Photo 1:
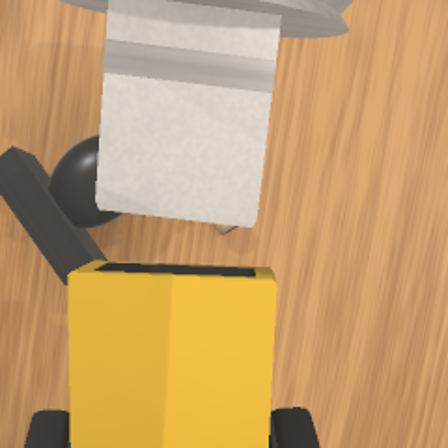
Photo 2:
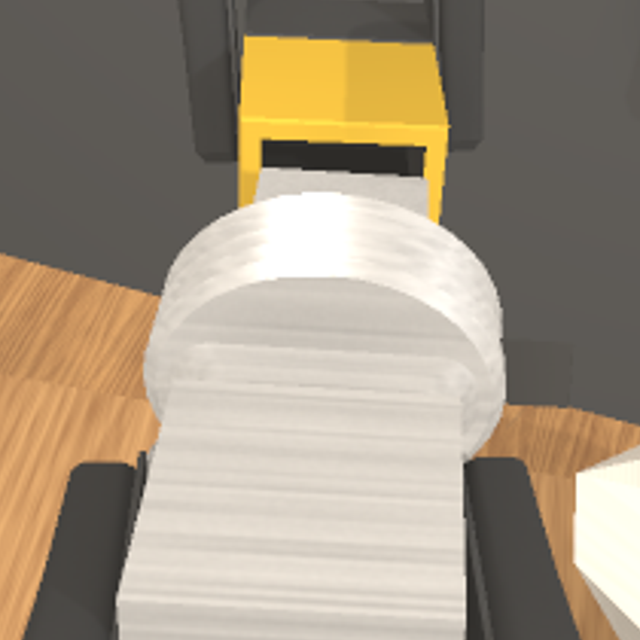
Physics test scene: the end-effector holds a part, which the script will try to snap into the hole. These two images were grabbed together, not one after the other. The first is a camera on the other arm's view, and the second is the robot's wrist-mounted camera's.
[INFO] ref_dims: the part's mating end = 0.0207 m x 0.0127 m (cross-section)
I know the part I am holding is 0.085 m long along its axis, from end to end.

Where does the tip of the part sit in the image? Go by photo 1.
(178, 215)
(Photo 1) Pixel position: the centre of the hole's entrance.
(177, 269)
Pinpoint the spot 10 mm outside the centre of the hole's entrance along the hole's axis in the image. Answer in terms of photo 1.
(179, 193)
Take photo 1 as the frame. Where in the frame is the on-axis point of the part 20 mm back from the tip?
(193, 55)
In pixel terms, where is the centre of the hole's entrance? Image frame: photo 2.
(341, 189)
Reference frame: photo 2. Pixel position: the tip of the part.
(343, 216)
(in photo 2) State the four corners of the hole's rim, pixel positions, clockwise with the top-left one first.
(260, 138), (426, 146), (417, 236), (259, 230)
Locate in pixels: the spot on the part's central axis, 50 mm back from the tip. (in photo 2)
(317, 452)
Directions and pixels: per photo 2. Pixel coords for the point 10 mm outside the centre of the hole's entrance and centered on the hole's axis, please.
(343, 227)
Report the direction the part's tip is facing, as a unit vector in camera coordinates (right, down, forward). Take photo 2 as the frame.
[0.02, -0.62, 0.78]
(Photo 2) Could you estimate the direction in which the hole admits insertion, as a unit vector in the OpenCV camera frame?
[-0.06, -0.65, 0.76]
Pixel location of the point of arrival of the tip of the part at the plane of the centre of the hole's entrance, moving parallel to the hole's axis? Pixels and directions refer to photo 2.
(341, 189)
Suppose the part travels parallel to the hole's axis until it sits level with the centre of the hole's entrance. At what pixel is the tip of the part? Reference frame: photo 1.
(177, 269)
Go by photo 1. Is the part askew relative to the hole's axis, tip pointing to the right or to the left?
left
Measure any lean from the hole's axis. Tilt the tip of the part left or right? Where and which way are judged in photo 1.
Right
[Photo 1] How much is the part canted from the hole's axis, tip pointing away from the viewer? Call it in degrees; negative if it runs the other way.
1.9
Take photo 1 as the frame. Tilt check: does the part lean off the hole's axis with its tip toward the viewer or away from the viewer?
away
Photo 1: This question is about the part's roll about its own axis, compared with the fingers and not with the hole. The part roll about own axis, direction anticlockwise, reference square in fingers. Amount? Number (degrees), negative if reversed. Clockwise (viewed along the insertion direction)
-1.6
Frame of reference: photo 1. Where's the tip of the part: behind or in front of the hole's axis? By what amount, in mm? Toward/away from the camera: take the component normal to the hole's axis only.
0.0 mm
